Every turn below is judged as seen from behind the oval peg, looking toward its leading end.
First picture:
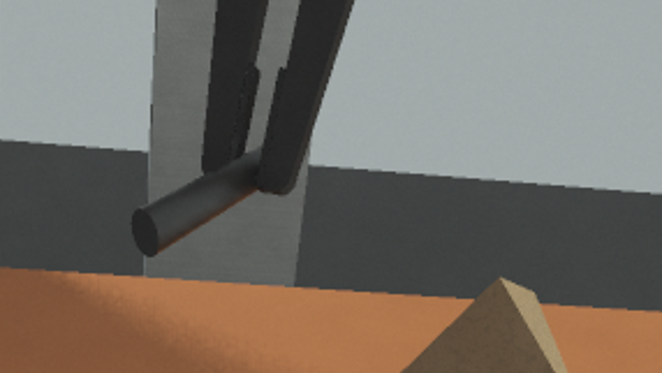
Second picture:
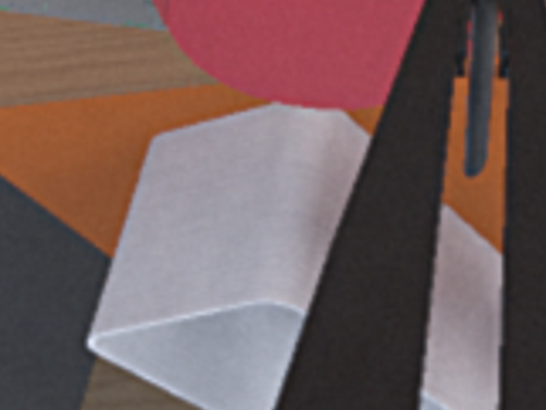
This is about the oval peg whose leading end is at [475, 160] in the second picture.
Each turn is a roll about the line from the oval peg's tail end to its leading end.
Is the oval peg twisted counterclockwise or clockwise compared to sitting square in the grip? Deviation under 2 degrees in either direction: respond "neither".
Clockwise

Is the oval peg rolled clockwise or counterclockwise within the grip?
Clockwise
